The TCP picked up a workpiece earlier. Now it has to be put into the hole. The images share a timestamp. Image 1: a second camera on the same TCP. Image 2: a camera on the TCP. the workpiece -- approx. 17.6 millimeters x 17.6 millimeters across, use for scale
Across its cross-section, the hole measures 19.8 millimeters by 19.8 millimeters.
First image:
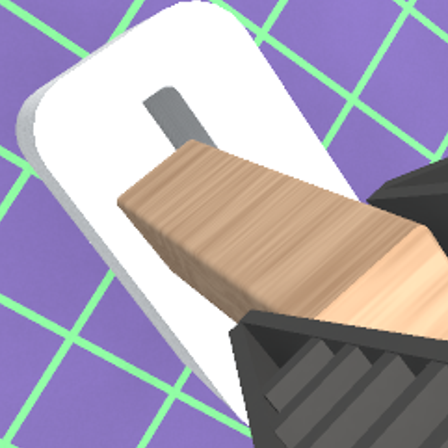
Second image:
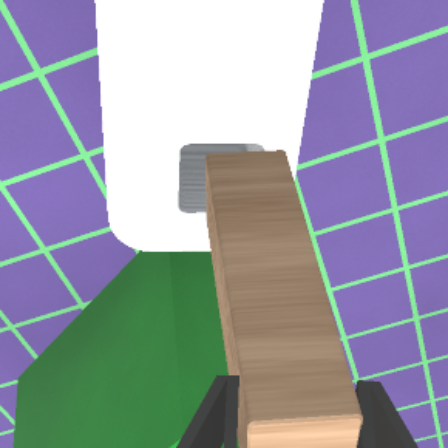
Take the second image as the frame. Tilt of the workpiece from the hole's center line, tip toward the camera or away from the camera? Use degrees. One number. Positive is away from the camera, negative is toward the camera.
7
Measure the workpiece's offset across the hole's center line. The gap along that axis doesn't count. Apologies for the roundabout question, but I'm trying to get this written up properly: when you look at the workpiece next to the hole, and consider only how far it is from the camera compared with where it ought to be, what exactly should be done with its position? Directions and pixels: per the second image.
Move it farther from the camera
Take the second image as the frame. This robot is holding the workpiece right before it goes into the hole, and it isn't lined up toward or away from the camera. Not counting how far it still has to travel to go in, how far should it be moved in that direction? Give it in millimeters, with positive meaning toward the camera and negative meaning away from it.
-7 mm
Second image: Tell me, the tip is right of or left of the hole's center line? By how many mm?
Right, 5 mm
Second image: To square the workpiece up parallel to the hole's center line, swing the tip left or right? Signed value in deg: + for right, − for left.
1
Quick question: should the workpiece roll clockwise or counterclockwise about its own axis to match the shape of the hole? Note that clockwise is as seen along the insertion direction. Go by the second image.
Clockwise
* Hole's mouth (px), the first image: (161, 155)
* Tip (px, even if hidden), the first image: (183, 206)
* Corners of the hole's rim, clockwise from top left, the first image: (84, 142), (172, 81), (233, 167), (149, 229)
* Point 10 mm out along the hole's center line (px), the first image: (172, 156)
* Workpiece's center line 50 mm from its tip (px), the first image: (294, 270)
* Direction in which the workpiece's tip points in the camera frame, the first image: [-0.45, -0.18, 0.87]
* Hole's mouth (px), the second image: (220, 182)
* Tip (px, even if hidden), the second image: (245, 187)
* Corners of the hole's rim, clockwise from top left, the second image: (180, 147), (266, 147), (257, 215), (178, 216)
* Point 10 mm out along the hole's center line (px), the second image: (224, 210)
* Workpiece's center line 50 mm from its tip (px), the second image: (275, 332)
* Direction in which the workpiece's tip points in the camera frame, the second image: [-0.09, -0.73, 0.68]
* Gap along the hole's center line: 12 mm
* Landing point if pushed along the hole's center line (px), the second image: (239, 154)
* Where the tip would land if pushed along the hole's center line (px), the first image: (169, 202)
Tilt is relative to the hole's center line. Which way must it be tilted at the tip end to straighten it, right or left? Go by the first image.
right
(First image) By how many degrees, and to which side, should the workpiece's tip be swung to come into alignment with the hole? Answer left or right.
4 degrees, right
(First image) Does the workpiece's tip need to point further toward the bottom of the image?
Yes
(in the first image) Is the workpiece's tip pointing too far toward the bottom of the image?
No
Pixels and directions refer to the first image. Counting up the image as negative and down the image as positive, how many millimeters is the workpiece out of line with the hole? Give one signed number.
+9 mm
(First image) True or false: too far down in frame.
True
